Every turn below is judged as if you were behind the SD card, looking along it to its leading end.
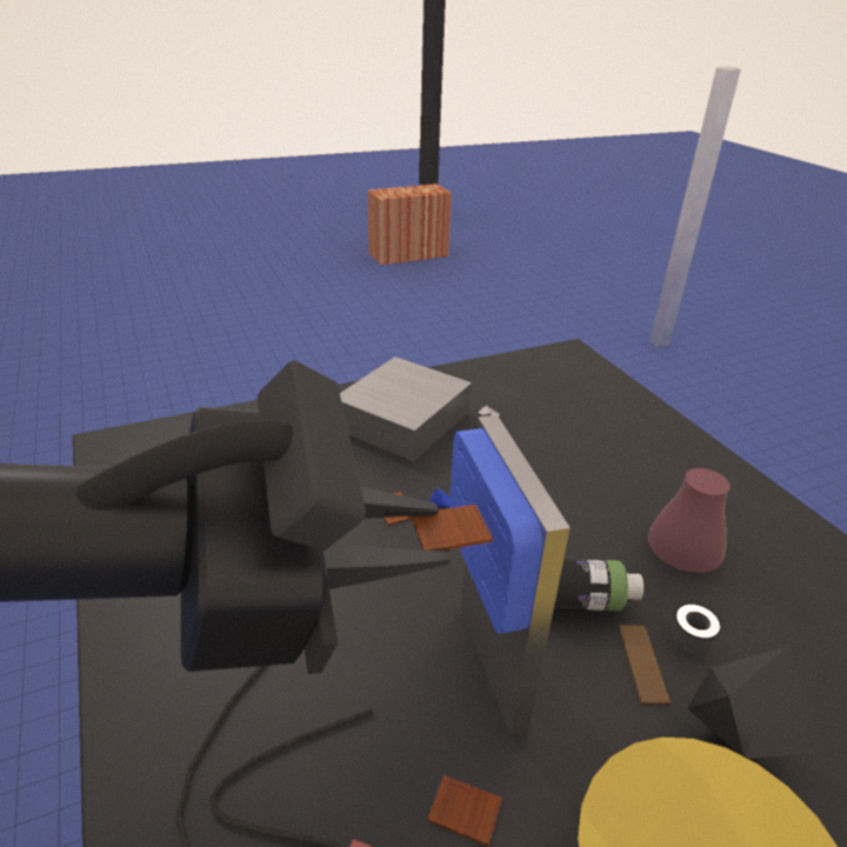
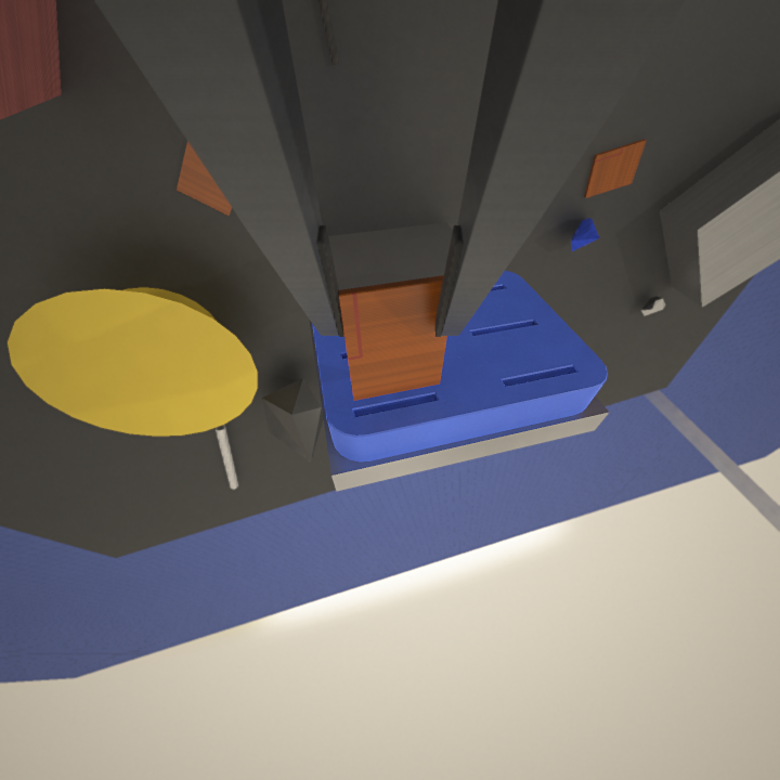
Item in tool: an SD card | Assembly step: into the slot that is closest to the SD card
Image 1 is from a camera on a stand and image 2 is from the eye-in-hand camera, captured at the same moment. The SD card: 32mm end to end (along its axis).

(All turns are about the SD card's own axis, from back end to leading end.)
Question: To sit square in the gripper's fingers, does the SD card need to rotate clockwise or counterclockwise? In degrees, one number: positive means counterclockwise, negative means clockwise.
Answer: -14
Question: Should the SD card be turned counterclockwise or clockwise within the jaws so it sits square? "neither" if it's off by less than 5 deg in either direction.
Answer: Clockwise
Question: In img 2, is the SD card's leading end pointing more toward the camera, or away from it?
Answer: Away
